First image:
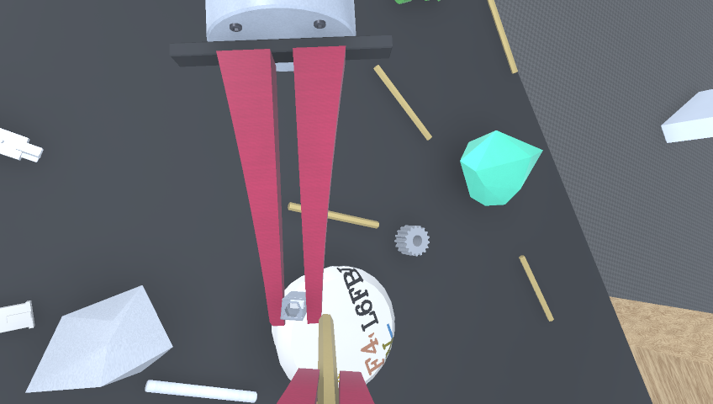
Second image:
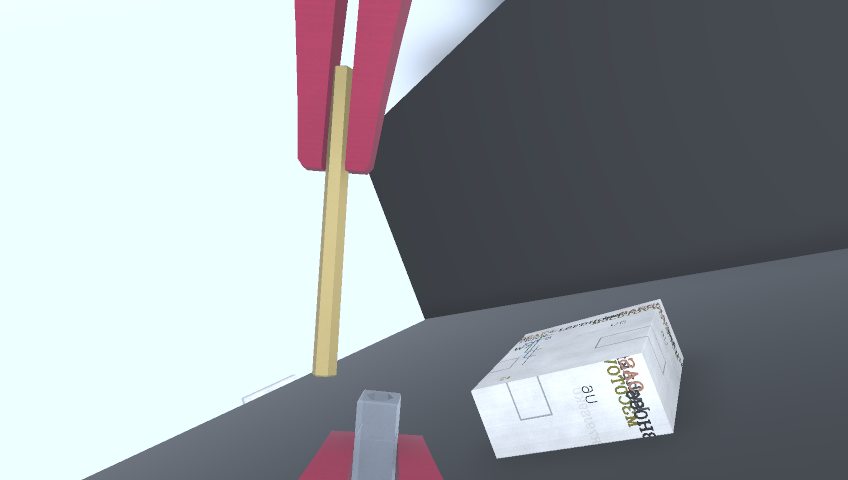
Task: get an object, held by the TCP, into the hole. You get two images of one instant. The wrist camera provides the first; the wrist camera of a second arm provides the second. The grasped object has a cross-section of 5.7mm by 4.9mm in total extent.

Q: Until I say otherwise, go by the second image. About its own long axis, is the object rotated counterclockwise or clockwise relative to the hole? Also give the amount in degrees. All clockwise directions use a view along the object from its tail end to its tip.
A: 0°
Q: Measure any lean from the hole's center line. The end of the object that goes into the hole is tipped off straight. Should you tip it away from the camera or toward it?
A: away
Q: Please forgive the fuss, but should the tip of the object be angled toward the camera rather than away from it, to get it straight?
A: No
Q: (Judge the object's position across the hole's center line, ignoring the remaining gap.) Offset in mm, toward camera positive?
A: -5.0 mm
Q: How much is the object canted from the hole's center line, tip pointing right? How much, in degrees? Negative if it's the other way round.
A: 1
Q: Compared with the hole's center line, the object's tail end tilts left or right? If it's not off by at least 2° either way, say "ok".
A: ok
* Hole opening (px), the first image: [292, 310]
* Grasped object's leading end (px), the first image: [326, 319]
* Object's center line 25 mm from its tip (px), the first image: [326, 345]
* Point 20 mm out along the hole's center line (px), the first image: [286, 317]
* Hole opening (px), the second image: [379, 396]
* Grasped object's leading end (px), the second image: [324, 375]
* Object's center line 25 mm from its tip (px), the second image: [330, 267]
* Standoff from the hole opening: 2.6 mm
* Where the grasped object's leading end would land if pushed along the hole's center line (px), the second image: [323, 386]
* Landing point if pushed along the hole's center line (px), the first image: [326, 318]
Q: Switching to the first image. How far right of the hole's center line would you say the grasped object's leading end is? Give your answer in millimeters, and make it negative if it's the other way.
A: 13.4
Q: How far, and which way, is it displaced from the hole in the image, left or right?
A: 13.4 mm right
